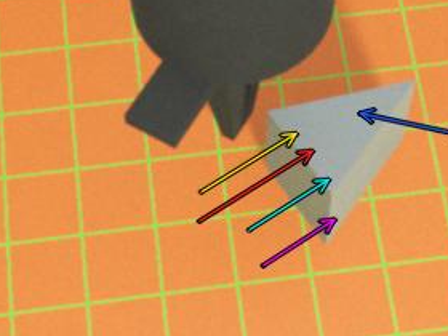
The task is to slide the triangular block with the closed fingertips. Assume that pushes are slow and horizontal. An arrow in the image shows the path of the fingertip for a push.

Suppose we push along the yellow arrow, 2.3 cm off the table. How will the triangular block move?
It slides, and turns clockwise by about 35° (seen from above).
